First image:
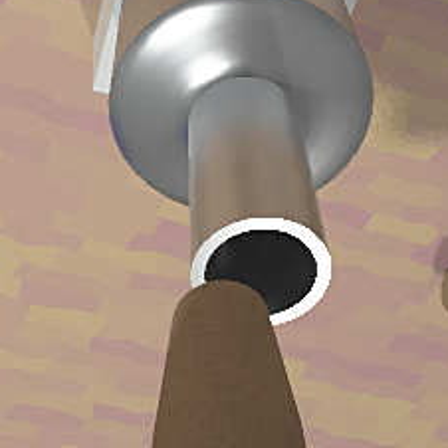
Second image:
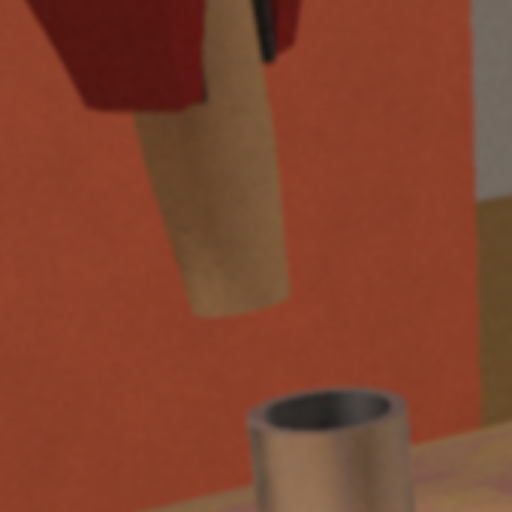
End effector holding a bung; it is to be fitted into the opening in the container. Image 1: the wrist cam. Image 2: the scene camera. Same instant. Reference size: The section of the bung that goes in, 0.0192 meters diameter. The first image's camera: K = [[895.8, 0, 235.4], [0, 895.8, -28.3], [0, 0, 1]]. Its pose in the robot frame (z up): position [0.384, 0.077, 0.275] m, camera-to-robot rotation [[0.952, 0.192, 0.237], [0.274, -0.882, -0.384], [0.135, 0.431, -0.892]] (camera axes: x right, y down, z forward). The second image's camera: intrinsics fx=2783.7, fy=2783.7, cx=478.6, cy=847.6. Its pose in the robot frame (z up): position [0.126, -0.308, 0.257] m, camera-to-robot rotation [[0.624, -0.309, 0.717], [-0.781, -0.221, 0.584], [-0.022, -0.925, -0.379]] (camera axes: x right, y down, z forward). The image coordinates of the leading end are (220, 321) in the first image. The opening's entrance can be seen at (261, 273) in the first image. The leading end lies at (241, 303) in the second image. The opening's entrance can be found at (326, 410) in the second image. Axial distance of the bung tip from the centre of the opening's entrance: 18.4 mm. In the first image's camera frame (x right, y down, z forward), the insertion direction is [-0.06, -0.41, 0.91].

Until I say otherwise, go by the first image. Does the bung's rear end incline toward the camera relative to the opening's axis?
Yes
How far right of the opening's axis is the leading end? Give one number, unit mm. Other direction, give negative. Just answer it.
-7.1
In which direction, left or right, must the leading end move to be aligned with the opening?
Right
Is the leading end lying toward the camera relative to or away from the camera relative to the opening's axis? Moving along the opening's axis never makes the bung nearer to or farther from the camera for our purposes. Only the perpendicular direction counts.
Toward
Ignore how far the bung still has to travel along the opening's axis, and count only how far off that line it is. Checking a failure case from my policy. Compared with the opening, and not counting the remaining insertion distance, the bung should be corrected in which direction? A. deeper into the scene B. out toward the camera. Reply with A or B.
A
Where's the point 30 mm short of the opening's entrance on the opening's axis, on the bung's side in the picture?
(278, 424)
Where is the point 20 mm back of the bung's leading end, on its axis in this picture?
(227, 426)
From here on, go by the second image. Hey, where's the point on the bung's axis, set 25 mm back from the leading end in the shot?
(206, 134)
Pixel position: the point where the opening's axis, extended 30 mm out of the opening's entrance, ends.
(307, 214)
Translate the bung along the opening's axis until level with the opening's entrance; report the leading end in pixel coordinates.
(255, 423)
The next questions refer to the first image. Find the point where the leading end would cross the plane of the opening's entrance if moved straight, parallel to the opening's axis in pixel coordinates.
(216, 237)
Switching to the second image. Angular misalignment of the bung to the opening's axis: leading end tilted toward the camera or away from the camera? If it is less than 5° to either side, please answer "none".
none
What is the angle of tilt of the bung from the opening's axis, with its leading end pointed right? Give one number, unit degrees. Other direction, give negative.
6
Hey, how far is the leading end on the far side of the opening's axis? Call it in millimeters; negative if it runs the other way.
-2.9
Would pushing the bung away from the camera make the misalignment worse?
No
